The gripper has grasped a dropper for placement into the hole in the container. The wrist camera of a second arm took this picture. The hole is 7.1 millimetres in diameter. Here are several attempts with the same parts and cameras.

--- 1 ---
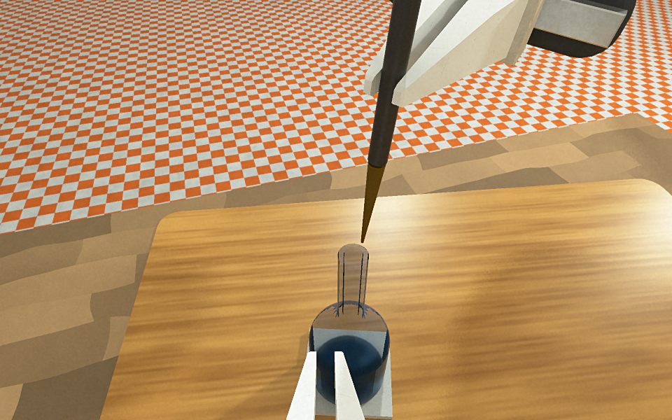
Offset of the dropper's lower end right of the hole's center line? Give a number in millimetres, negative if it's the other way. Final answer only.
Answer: 2.9

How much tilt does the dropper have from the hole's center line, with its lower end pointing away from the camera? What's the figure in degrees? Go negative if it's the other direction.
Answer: 2.8

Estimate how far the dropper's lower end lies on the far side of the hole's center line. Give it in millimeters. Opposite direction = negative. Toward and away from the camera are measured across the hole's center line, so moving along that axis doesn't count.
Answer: 2.5

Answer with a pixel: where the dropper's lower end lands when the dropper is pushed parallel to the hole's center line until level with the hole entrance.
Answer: (361, 249)

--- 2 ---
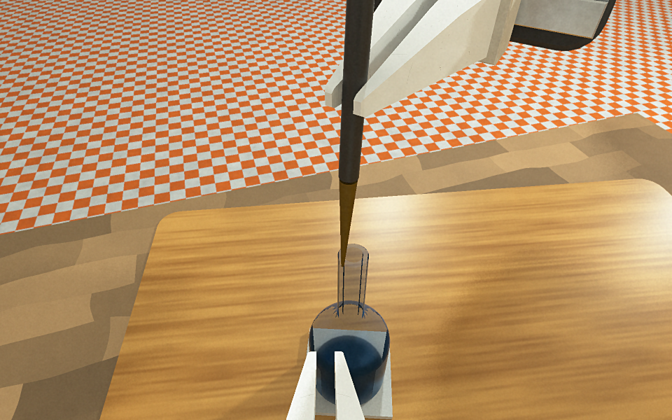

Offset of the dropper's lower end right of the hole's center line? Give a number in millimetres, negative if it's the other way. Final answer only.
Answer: -3.7

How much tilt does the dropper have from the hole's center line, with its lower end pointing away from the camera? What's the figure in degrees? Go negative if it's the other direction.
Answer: -2.5

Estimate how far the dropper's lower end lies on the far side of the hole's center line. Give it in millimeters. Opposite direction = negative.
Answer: -7.3

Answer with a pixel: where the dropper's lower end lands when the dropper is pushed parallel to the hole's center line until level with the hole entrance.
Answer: (342, 270)

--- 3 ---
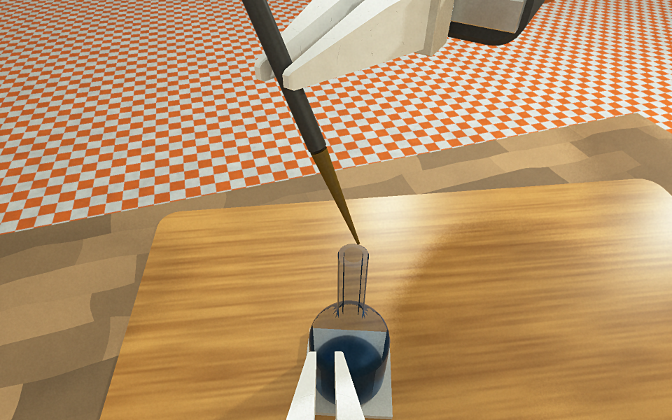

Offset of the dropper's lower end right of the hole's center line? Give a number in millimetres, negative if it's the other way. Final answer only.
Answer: 1.6

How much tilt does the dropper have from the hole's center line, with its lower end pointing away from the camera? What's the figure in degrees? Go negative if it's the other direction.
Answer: -11.7

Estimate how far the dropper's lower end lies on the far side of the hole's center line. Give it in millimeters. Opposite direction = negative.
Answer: -0.5

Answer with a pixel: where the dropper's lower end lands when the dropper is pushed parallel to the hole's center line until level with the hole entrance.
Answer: (357, 256)

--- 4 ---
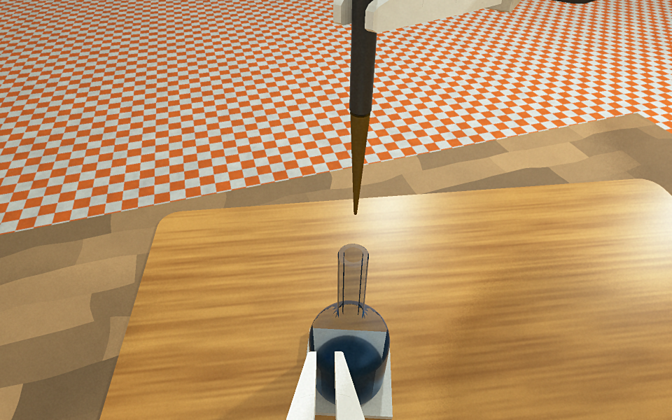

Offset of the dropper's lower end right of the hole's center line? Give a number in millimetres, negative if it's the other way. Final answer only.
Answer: 0.0

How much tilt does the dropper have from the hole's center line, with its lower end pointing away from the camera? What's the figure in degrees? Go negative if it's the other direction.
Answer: 0.0

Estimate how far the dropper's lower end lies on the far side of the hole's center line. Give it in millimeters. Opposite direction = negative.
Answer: 0.0

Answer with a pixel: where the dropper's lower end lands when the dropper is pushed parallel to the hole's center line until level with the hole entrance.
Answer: (353, 254)

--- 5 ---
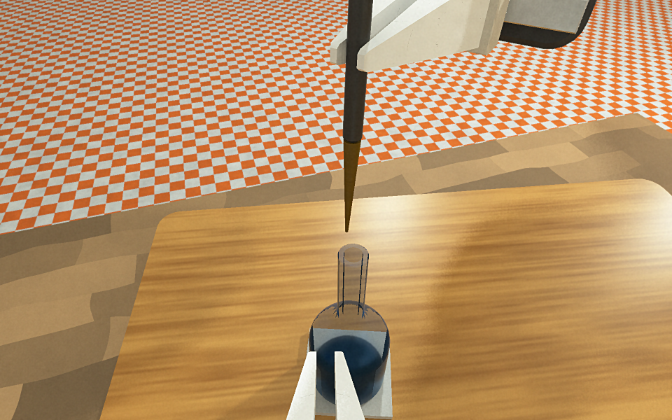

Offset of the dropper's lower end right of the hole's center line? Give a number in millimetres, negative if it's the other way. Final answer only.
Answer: -2.7

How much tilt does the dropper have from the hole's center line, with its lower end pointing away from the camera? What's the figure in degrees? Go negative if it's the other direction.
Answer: -4.0

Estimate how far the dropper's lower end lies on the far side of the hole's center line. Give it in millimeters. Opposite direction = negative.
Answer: 3.9

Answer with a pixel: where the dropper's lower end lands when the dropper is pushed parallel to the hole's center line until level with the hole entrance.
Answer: (346, 246)

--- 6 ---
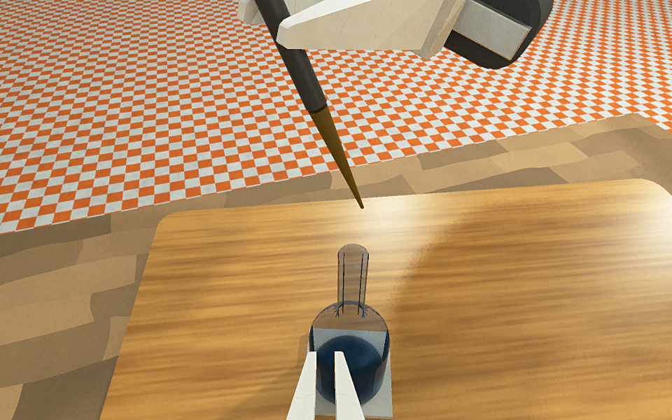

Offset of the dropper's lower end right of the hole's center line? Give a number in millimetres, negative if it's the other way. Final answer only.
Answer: 2.2

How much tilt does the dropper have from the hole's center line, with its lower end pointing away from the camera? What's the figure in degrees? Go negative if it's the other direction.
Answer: 0.1

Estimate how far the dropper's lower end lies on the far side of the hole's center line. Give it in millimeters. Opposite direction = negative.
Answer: -1.0

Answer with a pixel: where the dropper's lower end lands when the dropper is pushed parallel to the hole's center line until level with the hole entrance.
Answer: (359, 257)

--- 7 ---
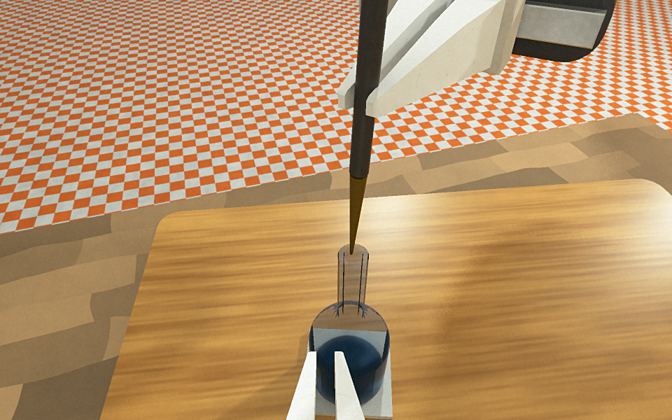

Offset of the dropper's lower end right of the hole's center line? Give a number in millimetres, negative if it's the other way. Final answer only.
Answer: -0.8

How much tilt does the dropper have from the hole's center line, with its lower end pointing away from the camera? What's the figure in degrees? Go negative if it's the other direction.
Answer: 0.9

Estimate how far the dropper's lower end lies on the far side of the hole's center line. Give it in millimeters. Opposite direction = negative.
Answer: -0.2

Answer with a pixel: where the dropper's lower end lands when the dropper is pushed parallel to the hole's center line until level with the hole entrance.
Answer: (351, 254)

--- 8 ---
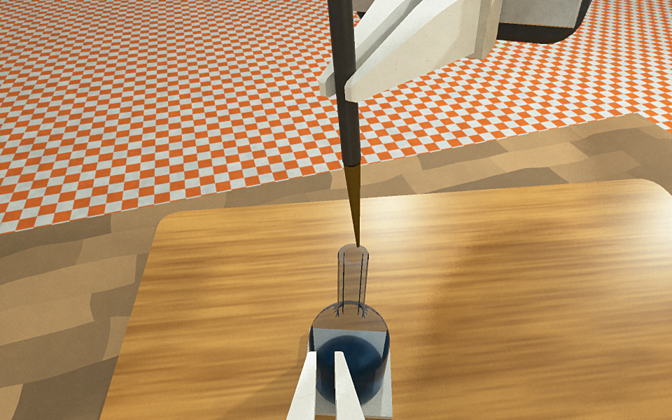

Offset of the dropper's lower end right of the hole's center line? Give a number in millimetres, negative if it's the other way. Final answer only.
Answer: 1.6

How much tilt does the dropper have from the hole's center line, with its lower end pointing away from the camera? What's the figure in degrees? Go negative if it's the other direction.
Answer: -2.5

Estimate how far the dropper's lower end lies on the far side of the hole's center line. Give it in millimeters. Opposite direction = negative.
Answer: 3.6

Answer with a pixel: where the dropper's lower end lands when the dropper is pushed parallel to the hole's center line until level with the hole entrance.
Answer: (358, 247)
